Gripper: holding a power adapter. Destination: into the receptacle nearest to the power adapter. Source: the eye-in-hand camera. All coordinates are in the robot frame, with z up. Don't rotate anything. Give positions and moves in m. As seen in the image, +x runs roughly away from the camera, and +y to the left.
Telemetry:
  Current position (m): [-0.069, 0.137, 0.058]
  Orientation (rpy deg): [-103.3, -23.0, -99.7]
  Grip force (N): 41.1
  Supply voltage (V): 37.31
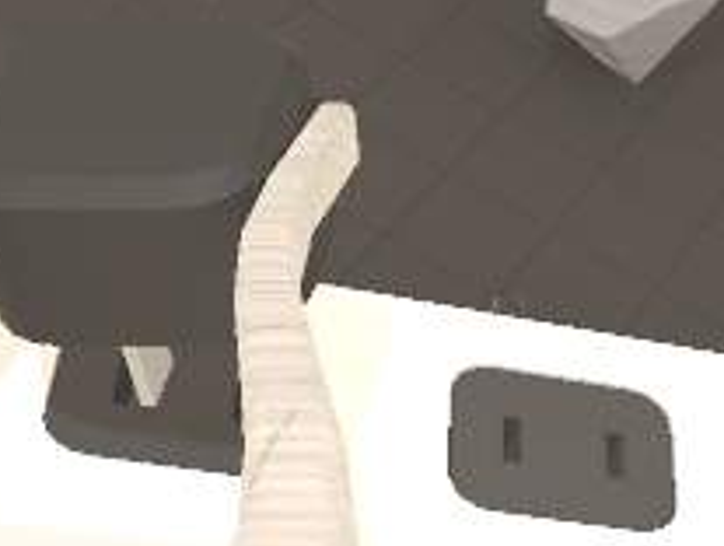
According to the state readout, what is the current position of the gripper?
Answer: [-0.069, 0.137, 0.058]
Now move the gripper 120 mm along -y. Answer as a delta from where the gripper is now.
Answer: [0.000, -0.120, 0.000]
